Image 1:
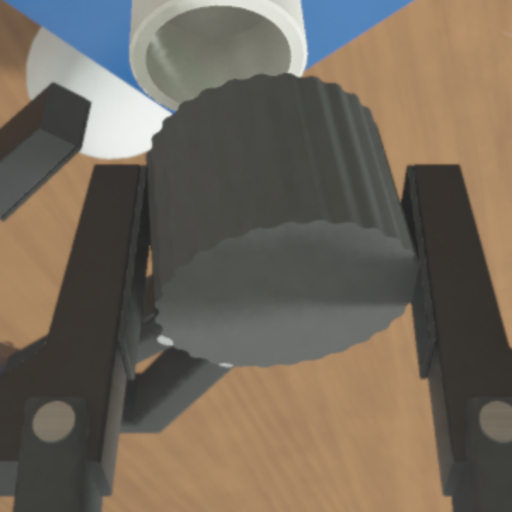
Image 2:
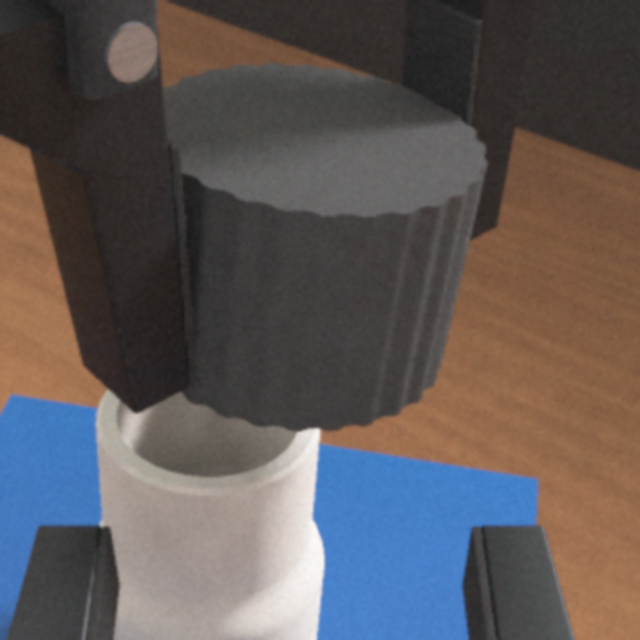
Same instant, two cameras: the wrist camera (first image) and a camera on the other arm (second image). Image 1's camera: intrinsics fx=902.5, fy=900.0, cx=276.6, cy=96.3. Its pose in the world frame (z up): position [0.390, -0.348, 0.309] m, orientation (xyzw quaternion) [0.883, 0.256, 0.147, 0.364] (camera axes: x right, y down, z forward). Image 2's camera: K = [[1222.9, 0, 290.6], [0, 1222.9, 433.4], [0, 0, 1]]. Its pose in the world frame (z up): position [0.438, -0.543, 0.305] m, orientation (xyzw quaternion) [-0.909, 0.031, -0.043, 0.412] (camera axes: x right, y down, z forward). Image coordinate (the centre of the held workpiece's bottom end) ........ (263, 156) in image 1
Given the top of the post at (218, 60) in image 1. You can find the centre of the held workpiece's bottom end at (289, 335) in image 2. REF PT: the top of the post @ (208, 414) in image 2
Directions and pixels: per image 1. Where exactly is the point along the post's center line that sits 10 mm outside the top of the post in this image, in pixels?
(220, 107)

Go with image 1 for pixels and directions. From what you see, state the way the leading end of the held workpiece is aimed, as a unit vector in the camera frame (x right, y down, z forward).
[-0.15, -0.71, 0.69]

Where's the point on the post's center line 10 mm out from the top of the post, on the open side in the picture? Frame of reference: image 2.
(209, 349)

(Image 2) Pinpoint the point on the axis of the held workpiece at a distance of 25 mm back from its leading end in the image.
(316, 132)

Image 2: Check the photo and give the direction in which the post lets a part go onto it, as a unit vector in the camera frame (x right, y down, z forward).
[-0.05, 0.75, 0.66]

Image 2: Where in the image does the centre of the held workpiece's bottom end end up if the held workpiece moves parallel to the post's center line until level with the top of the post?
(283, 426)

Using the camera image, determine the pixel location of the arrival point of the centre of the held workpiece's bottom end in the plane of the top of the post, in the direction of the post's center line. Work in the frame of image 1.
(258, 91)

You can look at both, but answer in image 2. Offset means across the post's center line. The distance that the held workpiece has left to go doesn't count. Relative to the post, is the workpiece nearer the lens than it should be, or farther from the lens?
Nearer

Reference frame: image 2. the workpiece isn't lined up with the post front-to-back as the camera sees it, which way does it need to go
back, away from the camera

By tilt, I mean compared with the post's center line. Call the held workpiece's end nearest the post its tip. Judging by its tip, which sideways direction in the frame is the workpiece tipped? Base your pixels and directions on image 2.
Left

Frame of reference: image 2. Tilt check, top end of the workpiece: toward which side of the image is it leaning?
Right

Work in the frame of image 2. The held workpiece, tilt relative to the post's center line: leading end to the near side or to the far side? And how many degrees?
Near side, 2.6 deg

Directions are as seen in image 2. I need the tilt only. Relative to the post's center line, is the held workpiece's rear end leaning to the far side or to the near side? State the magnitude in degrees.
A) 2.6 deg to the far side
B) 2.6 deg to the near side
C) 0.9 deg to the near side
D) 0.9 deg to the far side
A
